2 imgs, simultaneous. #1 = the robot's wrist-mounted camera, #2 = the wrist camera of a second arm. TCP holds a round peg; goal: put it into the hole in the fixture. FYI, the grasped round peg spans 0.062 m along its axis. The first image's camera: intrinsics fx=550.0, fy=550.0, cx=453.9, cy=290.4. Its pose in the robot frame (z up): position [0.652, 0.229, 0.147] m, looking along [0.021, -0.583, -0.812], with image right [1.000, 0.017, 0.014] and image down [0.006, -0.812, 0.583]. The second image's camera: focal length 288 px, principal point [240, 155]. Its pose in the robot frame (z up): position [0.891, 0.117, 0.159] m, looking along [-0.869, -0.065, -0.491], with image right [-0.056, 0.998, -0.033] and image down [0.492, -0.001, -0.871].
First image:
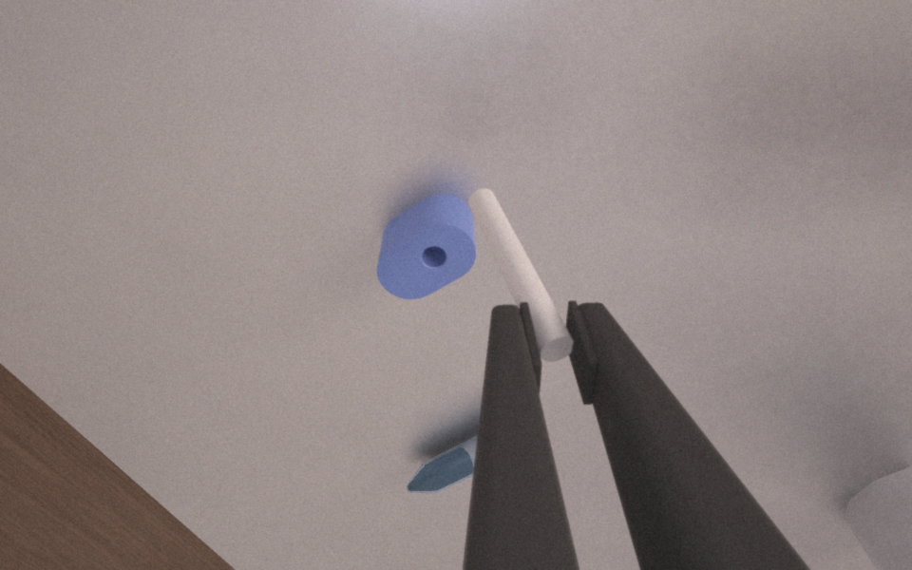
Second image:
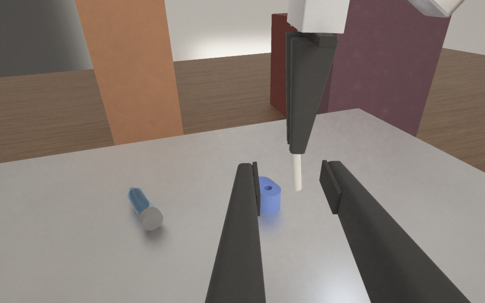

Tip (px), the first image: [481, 199]
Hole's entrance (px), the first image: [434, 257]
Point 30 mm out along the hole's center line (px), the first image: [432, 310]
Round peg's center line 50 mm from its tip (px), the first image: [538, 312]
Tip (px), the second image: [297, 187]
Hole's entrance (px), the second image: [267, 187]
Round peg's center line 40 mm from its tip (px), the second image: [295, 157]
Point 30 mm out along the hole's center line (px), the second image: [268, 162]
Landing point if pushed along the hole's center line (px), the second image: [296, 196]
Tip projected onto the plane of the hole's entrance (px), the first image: [479, 185]
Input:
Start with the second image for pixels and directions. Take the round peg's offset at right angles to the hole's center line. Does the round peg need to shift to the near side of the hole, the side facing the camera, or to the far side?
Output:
far
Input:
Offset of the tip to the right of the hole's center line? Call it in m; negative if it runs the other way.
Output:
0.029
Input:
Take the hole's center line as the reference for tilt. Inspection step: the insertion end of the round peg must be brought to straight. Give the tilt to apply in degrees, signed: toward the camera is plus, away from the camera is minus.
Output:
13.9°
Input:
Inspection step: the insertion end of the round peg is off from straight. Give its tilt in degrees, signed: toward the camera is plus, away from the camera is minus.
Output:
-13.9°
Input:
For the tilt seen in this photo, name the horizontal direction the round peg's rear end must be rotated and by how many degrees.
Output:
Right, 5.5°
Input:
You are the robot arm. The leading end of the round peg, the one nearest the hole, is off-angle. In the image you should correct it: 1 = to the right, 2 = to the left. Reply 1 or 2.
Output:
2
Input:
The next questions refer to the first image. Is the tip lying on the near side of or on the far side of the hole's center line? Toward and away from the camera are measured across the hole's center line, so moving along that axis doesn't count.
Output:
Near side
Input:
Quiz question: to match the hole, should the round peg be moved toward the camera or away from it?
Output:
Away from it
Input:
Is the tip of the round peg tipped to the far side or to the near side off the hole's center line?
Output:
Near side
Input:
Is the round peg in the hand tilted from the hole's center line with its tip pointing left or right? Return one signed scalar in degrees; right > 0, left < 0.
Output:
-12.9
